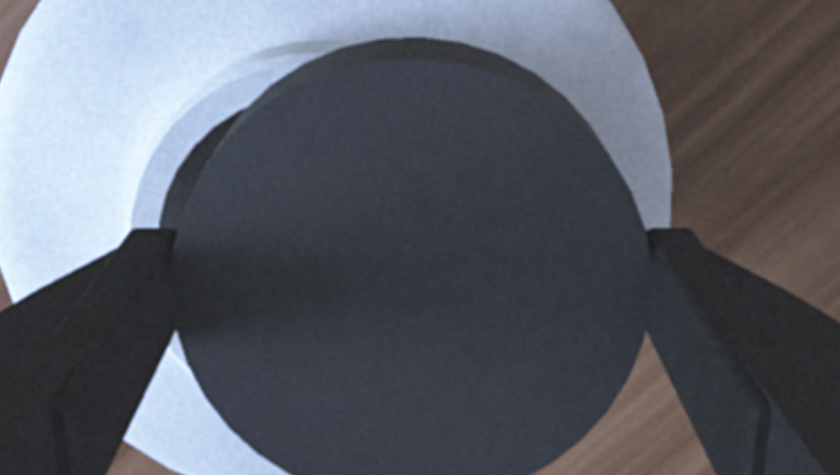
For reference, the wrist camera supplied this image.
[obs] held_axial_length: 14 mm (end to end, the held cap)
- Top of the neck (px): x=321, y=252
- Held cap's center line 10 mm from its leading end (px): x=411, y=284
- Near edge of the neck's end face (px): x=339, y=64
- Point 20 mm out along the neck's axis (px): x=307, y=319
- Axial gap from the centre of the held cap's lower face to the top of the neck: 0 mm
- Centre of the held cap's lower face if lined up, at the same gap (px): x=321, y=253
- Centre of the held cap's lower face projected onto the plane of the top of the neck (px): x=411, y=252
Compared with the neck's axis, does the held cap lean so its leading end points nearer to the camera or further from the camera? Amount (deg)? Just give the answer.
0°
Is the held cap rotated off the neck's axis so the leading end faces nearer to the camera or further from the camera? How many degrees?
0°
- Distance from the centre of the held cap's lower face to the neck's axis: 11 mm
